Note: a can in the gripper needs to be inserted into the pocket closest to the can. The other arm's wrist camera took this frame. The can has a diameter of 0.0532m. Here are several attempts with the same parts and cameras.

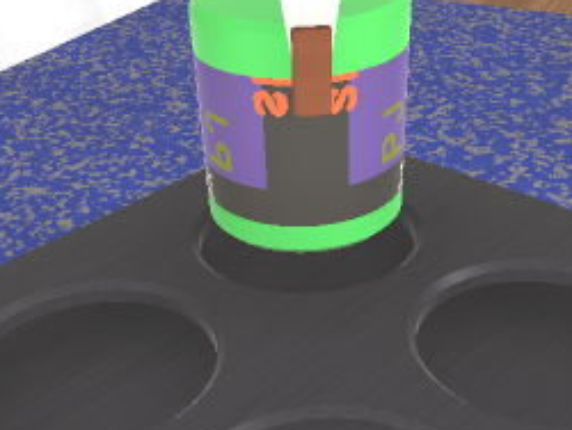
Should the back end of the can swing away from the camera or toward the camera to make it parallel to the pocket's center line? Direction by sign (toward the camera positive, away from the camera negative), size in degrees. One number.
0

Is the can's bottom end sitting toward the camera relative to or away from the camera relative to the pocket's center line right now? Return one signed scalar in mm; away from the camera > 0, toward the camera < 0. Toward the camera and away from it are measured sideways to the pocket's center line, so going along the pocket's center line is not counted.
0.0
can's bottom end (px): x=305, y=206

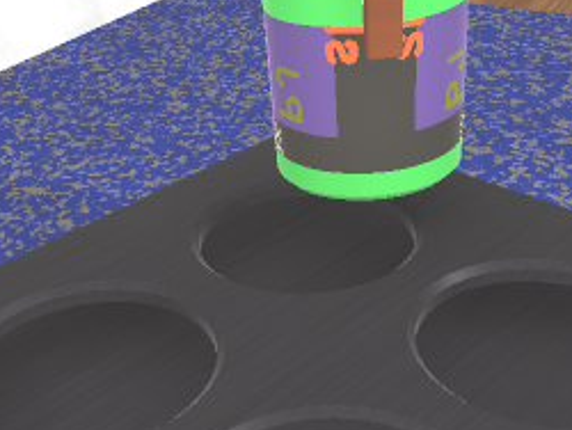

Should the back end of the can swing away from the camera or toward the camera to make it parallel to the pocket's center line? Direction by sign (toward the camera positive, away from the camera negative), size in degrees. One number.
1

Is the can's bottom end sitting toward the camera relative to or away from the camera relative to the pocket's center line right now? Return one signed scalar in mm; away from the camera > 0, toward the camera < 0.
18.8
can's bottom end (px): x=368, y=161

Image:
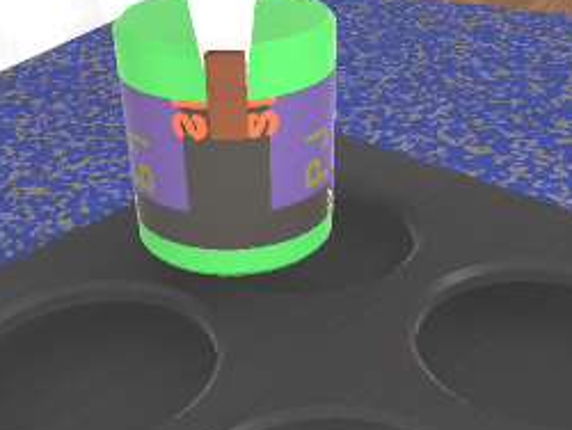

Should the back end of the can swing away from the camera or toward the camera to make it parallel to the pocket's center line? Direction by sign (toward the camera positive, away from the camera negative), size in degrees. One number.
1

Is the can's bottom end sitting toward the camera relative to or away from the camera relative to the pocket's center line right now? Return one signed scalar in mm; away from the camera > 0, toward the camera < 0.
-4.9
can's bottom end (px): x=236, y=229

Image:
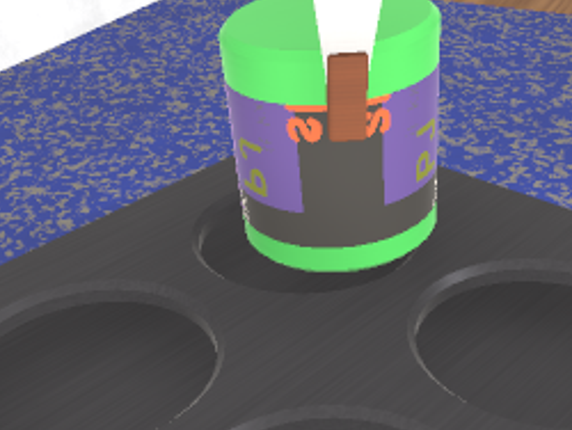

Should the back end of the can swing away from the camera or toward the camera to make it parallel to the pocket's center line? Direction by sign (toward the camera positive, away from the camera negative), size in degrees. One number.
-1

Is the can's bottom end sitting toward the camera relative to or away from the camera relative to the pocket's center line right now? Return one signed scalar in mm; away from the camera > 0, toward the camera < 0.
-1.8
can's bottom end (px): x=340, y=224

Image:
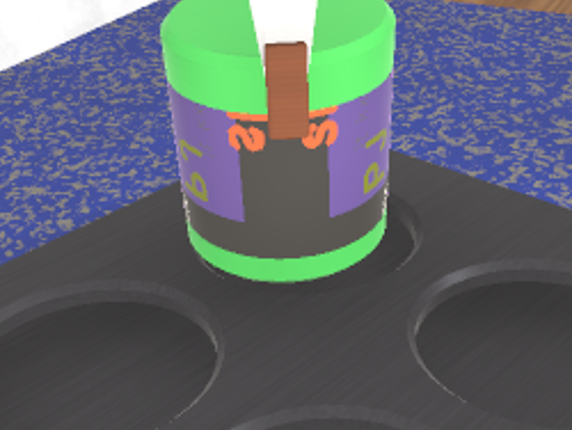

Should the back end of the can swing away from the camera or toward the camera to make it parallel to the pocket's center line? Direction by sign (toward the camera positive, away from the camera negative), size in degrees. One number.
-4

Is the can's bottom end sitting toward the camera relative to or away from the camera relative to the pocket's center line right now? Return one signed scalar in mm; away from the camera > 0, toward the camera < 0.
-10.7
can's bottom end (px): x=286, y=227
